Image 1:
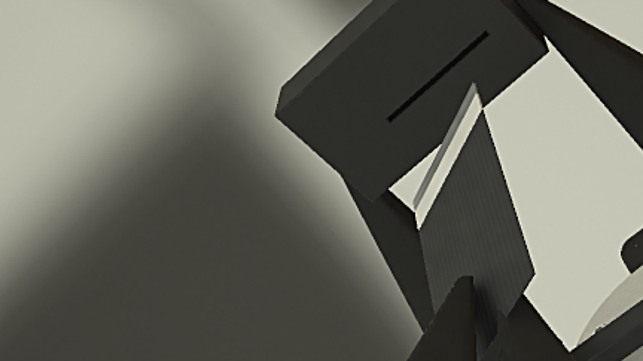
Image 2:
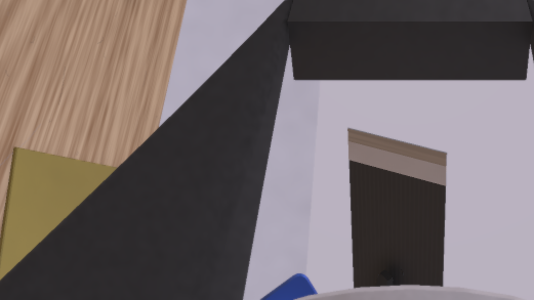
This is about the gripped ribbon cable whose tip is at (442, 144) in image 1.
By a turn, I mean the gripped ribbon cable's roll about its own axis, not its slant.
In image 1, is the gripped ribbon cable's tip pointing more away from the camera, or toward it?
away
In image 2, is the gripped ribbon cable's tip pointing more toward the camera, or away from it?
toward
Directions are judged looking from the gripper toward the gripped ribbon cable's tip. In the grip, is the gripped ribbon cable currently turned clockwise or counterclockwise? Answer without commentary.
clockwise
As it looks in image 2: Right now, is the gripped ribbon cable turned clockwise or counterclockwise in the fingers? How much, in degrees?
28.6° counterclockwise
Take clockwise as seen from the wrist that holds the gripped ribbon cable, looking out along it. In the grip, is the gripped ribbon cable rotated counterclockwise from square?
no
